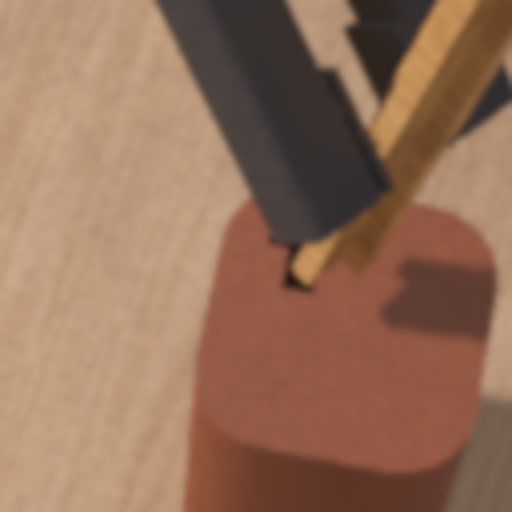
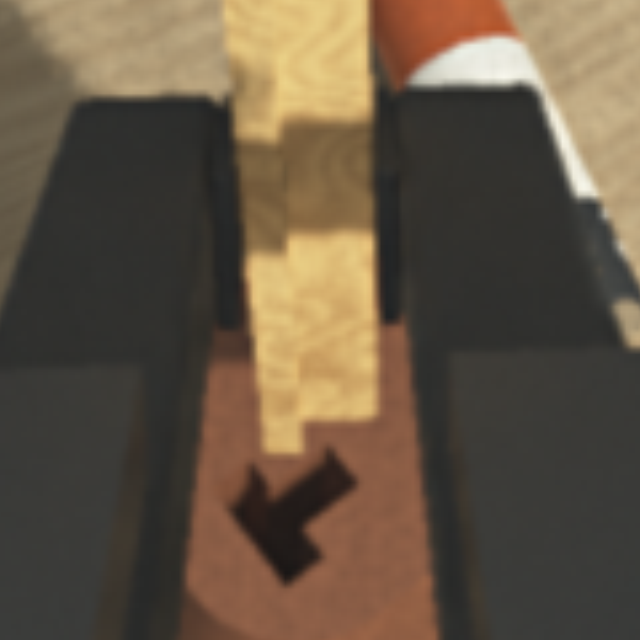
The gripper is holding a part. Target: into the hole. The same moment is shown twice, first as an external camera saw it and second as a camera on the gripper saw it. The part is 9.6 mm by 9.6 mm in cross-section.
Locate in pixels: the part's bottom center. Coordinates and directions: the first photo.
[325, 258]
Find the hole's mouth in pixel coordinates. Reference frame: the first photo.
[303, 257]
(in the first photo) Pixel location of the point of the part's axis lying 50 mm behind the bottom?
[427, 85]
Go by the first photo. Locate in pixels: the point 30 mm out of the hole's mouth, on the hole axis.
[320, 150]
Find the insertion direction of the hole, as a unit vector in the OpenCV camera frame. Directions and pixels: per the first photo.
[0.02, 0.40, 0.92]
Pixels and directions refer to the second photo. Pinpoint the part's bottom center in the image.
[320, 401]
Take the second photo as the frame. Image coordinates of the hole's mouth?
[296, 500]
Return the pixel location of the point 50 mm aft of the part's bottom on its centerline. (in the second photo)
[299, 22]
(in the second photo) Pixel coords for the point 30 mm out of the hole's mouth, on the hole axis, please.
[318, 360]
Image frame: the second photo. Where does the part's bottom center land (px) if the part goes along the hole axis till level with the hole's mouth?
[314, 442]
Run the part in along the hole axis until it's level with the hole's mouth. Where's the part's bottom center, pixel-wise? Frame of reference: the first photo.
[319, 289]
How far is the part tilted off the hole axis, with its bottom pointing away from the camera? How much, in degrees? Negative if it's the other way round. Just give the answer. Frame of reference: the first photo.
1
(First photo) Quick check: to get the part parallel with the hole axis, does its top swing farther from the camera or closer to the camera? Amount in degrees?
Farther, 1 degree
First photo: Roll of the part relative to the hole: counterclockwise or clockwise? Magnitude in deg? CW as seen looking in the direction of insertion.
Clockwise, 37 degrees
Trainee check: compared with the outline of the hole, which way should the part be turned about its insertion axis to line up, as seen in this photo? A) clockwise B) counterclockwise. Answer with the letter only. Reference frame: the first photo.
B
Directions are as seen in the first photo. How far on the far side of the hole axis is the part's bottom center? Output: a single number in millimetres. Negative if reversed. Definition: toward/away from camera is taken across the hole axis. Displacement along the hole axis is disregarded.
-4.6
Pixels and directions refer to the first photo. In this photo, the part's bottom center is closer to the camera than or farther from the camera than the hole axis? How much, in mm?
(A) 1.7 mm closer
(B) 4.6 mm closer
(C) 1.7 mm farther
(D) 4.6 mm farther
B
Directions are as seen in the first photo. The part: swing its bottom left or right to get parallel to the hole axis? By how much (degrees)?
Right, 10 degrees
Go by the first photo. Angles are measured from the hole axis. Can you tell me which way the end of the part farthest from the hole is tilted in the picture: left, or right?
Right
